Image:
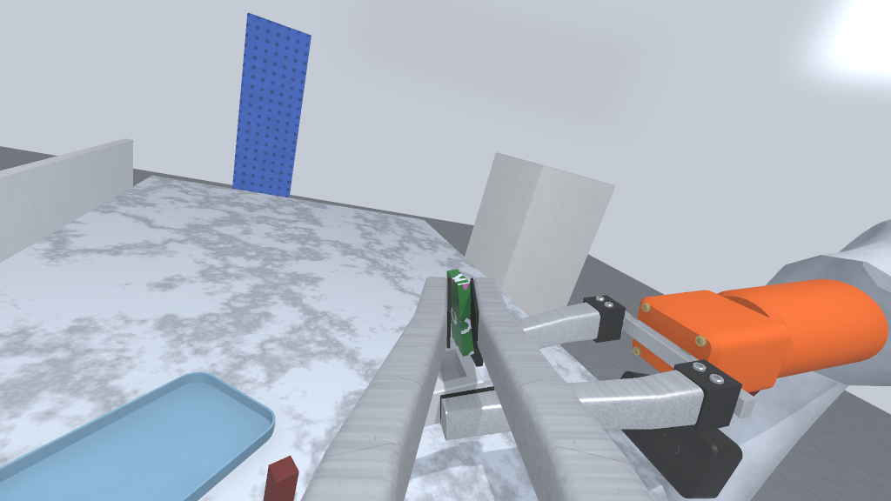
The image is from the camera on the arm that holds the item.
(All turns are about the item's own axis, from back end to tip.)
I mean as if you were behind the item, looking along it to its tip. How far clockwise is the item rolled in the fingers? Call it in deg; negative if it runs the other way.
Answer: -17
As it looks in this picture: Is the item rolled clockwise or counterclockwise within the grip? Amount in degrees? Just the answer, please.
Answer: 17° counterclockwise
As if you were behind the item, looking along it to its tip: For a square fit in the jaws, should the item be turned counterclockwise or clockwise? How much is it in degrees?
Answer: 17° clockwise
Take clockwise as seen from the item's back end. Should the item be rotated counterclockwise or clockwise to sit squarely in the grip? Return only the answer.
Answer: Clockwise
